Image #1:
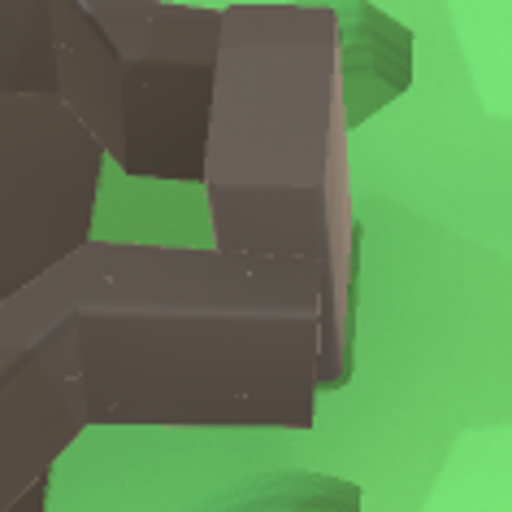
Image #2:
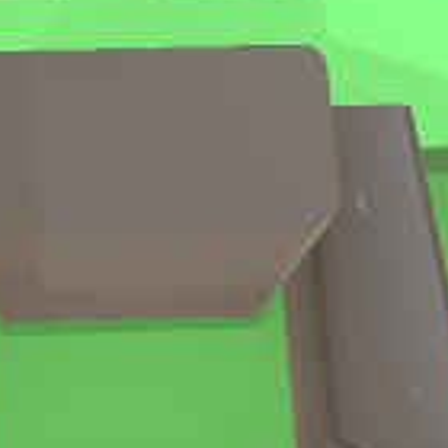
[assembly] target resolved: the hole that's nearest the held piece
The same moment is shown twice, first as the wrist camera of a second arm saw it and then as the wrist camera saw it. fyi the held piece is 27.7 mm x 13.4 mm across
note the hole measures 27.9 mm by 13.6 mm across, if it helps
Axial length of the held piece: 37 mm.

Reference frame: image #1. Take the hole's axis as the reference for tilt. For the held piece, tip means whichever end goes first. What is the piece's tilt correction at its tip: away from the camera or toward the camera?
The tip needs 5° toward the camera.
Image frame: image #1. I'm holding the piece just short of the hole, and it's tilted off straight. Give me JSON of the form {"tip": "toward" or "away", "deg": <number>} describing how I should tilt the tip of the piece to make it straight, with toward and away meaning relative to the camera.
{"tip": "toward", "deg": 5}
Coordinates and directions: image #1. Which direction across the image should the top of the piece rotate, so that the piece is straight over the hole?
Left
